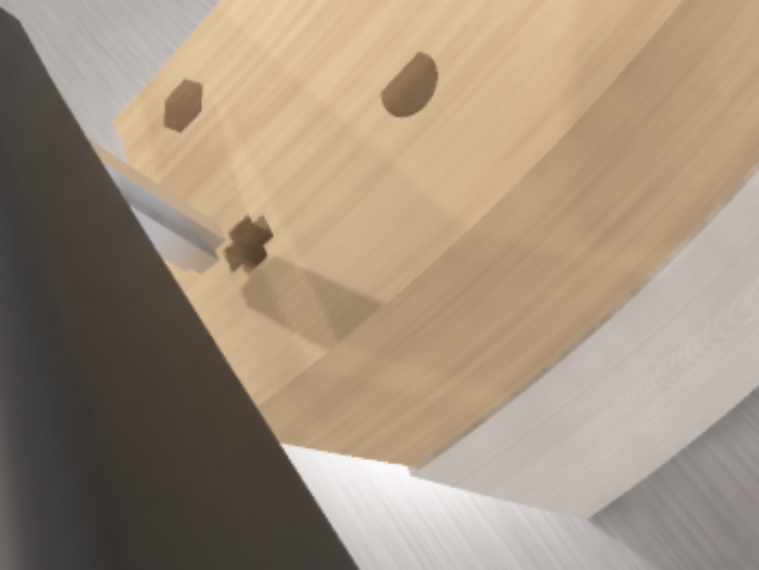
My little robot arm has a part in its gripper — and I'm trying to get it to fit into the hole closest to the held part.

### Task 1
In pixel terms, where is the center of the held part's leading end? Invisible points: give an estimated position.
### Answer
(203, 248)
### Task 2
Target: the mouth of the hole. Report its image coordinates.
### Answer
(247, 243)
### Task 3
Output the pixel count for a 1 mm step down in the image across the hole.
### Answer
7.3
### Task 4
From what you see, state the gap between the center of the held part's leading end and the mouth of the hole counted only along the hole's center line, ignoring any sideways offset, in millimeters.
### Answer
7.4 mm
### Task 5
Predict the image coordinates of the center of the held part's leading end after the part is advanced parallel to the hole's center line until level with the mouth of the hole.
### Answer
(237, 262)
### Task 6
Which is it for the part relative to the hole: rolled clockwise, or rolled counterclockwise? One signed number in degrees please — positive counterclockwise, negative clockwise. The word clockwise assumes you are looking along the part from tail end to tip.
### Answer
0.0
